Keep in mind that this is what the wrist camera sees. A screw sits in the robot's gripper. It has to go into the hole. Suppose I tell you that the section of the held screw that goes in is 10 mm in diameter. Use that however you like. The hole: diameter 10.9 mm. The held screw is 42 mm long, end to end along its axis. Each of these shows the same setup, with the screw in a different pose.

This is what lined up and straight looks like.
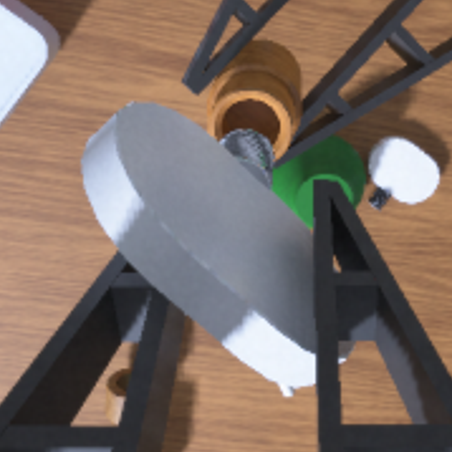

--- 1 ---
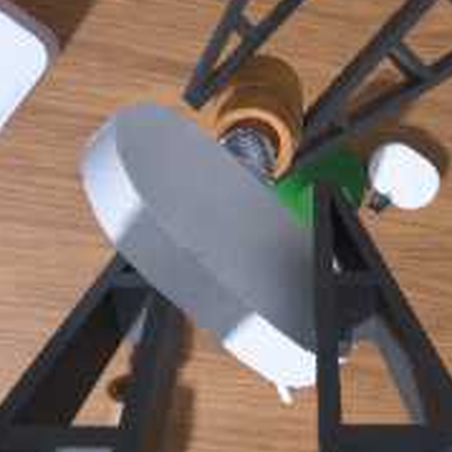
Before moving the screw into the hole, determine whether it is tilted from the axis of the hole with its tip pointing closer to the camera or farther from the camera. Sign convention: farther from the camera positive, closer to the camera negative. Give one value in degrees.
0
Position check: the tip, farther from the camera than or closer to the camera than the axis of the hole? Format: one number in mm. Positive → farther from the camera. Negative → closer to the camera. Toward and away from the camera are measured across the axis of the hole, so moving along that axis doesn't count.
-3.0
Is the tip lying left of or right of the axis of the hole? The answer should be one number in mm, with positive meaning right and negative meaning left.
-0.7
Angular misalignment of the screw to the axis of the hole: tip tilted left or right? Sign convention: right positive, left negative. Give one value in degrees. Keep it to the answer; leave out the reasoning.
0
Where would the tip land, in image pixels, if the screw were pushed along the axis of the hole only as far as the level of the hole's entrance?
(249, 131)
